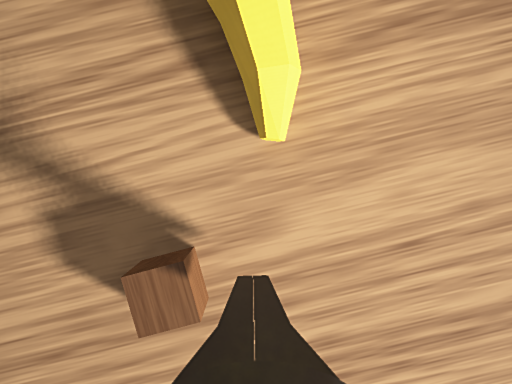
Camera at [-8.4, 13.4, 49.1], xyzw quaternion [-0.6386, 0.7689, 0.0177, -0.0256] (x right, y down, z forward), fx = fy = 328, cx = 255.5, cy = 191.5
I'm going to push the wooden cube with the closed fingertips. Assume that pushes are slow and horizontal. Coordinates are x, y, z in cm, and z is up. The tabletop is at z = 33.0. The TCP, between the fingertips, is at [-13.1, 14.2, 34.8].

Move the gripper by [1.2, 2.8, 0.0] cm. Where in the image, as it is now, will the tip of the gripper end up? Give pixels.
[184, 264]

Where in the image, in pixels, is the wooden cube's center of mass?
[168, 288]

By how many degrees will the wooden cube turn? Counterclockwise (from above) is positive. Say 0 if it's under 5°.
27
